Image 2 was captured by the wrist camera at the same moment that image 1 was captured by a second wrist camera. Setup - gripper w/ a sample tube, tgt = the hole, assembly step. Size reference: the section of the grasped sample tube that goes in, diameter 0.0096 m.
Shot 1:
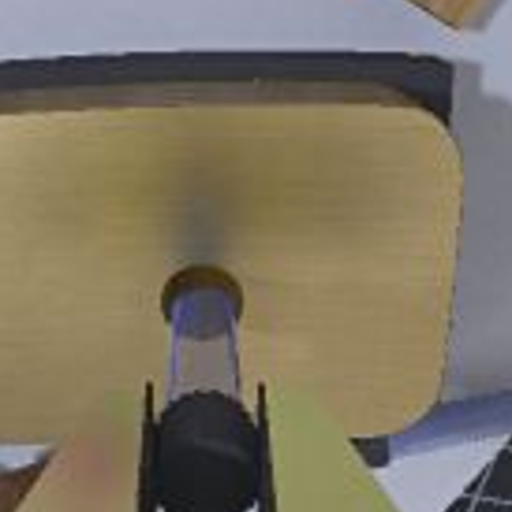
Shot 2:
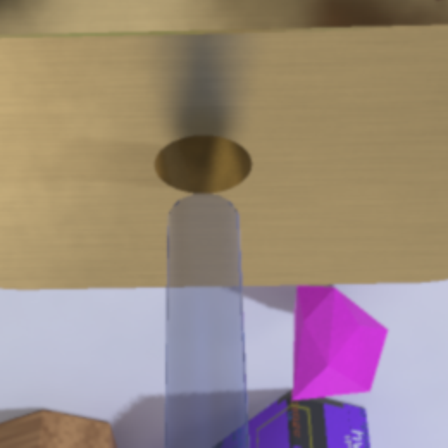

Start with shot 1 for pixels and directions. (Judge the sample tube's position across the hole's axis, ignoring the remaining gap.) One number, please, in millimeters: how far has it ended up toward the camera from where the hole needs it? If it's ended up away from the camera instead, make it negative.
+1.2 mm
